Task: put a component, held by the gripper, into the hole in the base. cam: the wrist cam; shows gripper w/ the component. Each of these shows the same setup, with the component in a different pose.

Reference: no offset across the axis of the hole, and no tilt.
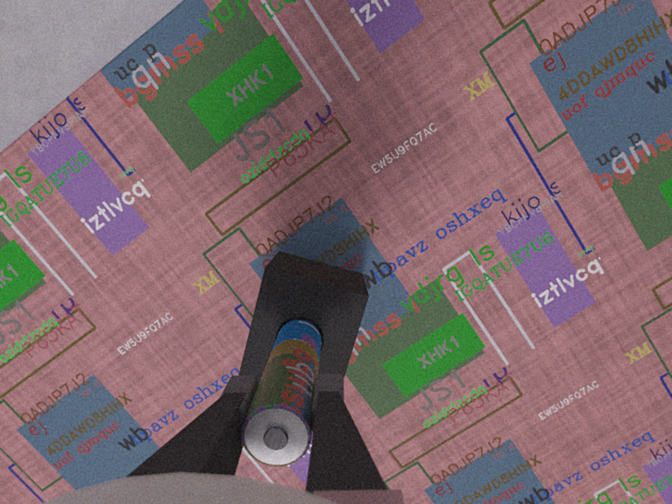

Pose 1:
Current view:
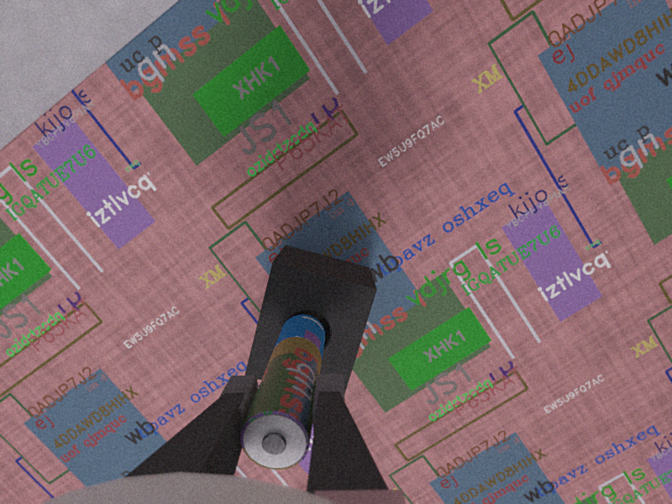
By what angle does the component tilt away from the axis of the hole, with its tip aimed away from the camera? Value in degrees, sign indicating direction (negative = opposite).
-3.6
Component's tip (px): (303, 334)
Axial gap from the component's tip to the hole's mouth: 2 mm

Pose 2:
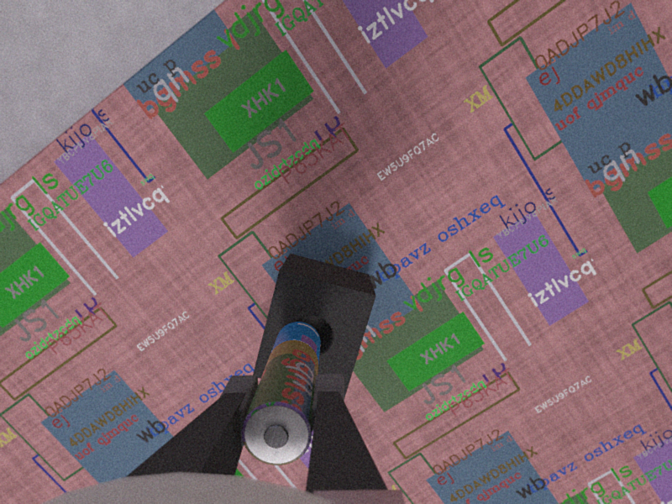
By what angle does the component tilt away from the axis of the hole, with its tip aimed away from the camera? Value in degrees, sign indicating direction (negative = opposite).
1.5
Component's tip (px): (298, 342)
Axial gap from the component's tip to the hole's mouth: 14 mm

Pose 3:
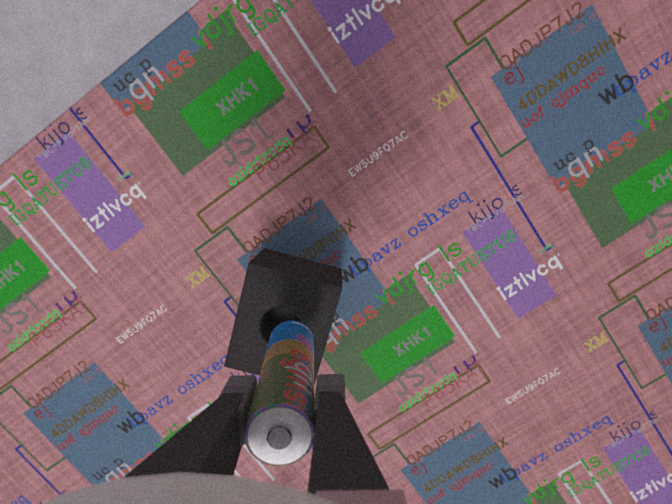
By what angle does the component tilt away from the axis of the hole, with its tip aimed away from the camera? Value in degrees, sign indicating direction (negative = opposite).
1.6
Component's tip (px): (291, 341)
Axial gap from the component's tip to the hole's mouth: 21 mm

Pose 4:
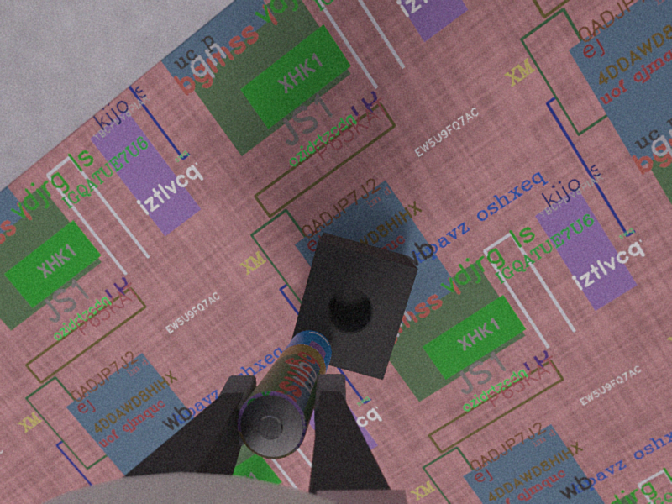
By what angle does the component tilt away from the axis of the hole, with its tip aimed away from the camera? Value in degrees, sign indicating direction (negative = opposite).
4.5
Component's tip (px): (310, 351)
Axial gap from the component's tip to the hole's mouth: 9 mm

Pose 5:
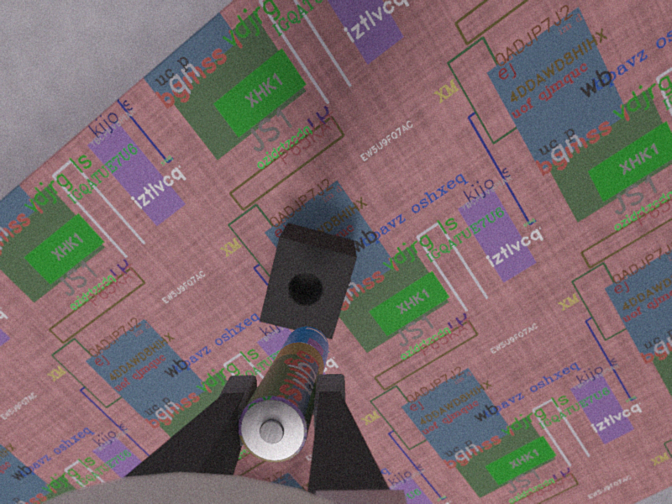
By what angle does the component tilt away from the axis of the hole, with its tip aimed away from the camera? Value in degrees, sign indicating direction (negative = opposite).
9.2
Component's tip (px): (307, 347)
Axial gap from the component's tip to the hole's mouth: 68 mm

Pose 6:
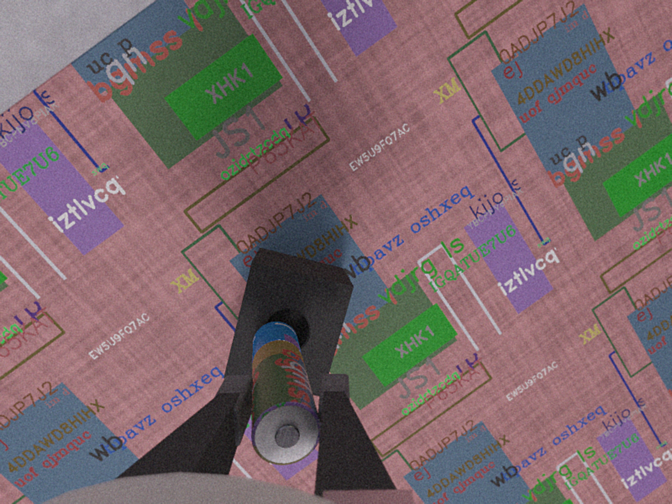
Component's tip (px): (275, 342)
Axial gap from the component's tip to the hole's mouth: 5 mm

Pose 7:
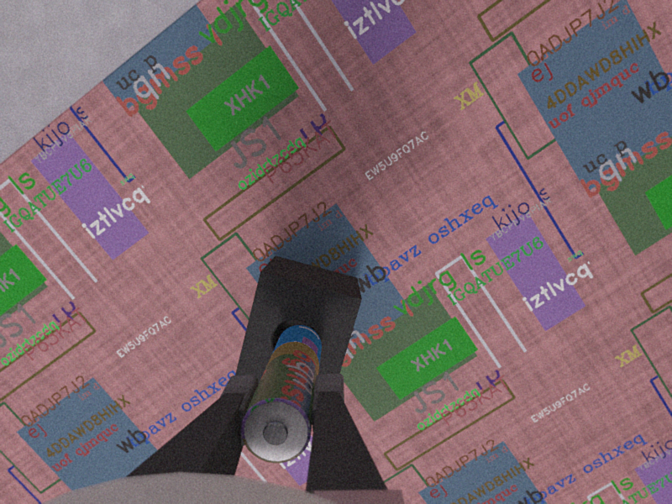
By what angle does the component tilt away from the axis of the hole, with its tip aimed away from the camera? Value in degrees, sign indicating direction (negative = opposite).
2.6
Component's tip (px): (299, 345)
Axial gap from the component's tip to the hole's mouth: 5 mm
